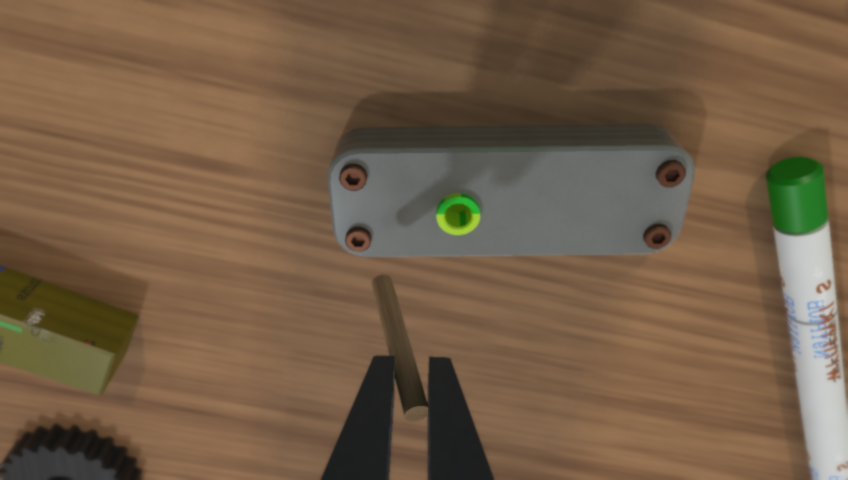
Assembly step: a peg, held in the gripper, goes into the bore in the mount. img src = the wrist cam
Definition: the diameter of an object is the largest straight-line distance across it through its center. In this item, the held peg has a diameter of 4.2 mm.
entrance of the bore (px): [458, 216]
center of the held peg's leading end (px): [381, 282]
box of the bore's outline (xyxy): [444, 204, 472, 228]
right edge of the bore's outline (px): [472, 216]
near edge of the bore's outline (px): [459, 204]
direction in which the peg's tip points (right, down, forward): [-0.24, -0.64, 0.73]
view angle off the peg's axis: 45°
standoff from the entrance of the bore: 10 mm
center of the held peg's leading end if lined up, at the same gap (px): [460, 243]
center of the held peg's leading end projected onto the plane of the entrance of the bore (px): [384, 253]
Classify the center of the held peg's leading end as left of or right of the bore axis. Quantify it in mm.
15 mm left
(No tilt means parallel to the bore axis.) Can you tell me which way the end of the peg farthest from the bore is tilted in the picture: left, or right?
Right
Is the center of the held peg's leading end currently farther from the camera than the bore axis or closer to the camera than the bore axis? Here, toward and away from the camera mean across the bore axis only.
farther
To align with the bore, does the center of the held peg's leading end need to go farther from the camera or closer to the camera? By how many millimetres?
9 mm closer
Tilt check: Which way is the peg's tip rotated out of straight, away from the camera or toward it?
The tip is rotated 9° toward the camera.
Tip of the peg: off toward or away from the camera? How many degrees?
Toward, 9°
